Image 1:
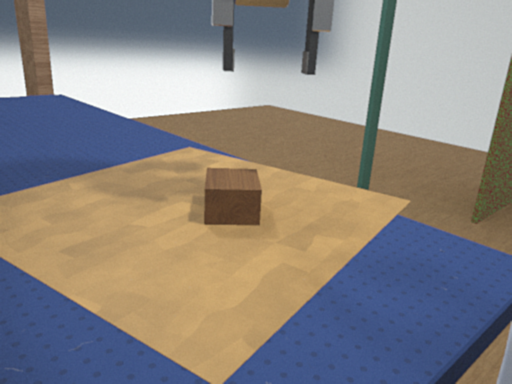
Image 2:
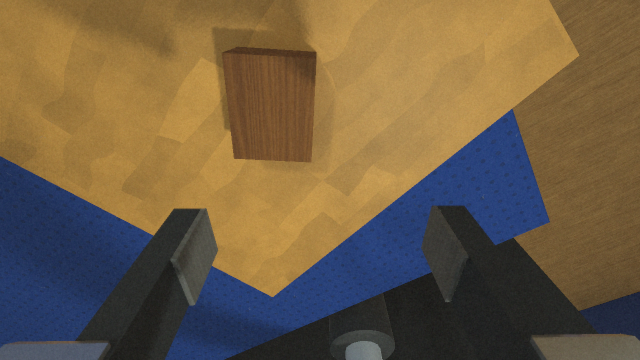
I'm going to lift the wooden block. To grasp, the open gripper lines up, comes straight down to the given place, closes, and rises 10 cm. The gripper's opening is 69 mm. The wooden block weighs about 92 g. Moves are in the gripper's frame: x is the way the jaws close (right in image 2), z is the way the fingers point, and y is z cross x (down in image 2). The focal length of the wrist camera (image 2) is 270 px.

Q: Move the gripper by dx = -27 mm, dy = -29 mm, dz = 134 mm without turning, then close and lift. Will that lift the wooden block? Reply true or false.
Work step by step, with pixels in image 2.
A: Open fingertips: (229, 67) and (328, 66)
Their height above the table: 15 mm
Way in: clear.
The fingers overlap it by 24 mm from their tips.
Width at the pads: 57 mm
Once gripped, the pads press on it head-on.
Weight: about 92 g
Center of mass: (275, 105), 27 mm horizontally from the middle of where it's gripped
The pads can hold that.
Answer: true

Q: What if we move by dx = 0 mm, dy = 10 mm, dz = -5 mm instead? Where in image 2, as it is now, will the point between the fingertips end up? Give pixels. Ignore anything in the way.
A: (319, 261)
